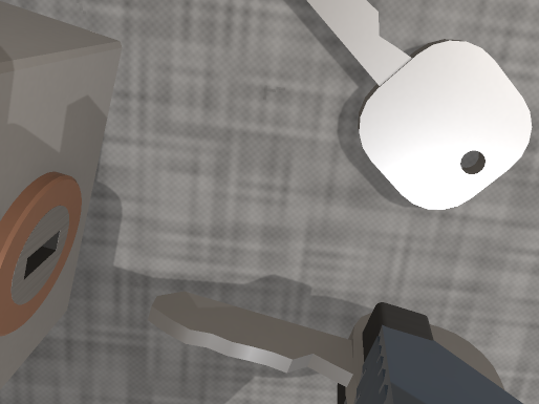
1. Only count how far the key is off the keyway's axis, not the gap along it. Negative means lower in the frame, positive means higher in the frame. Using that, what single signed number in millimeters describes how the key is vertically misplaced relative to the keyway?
-2.9 mm
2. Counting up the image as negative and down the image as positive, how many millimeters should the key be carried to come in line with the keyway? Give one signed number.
-2.9 mm
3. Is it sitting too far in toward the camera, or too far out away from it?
Too far out away from it
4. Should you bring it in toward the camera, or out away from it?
In toward the camera
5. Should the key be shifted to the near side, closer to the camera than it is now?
Yes
